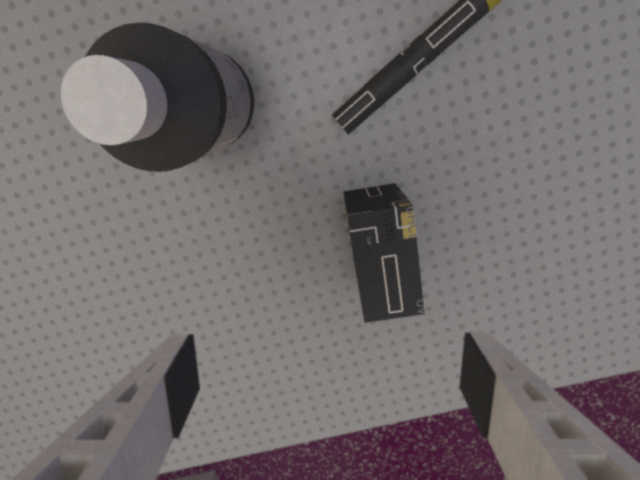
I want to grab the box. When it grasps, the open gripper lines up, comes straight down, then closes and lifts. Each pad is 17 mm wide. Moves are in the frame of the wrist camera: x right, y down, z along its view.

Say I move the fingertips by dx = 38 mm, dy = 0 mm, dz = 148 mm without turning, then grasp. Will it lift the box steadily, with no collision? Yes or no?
Yes

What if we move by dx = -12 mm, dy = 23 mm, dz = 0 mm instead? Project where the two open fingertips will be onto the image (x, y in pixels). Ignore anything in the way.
(151, 448) and (414, 447)

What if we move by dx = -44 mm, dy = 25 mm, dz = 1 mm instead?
(31, 453) and (291, 453)

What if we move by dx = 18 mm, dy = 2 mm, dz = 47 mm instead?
(280, 332) and (468, 330)

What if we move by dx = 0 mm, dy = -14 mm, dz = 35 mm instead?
(226, 291) and (428, 290)

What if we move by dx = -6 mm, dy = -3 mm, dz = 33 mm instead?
(207, 325) and (411, 324)

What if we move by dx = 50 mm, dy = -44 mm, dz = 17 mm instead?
(380, 199) and (612, 196)

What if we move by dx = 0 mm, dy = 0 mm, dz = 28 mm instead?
(221, 337) and (433, 336)
